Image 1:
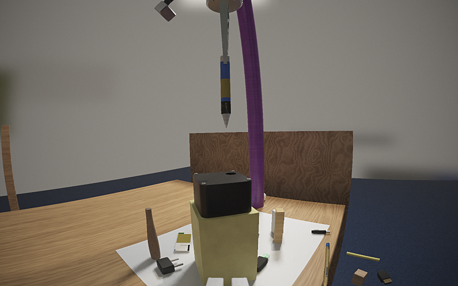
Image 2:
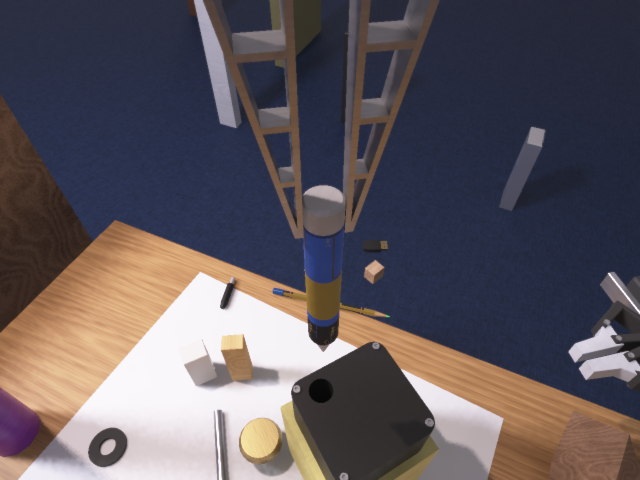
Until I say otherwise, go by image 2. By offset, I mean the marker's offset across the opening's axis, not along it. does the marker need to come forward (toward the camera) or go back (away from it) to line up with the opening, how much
back, 5.4 mm
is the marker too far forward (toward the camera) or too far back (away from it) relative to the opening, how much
too far forward, 5.4 mm
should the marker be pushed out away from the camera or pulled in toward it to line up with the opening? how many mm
pushed out away from the camera, 5.4 mm
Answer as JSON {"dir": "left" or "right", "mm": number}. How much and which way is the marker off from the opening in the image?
{"dir": "right", "mm": 1.5}
